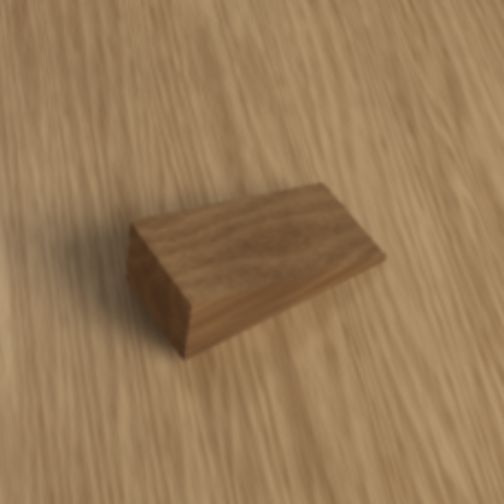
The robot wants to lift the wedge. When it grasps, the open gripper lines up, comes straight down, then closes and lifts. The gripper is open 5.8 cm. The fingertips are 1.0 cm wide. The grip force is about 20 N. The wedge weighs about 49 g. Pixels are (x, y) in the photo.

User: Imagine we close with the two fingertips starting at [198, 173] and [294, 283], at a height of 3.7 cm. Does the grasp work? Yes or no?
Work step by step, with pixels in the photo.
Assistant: Way in: clear.
Between the pads: nothing. They close 1.0 cm short of it.
Answer: No
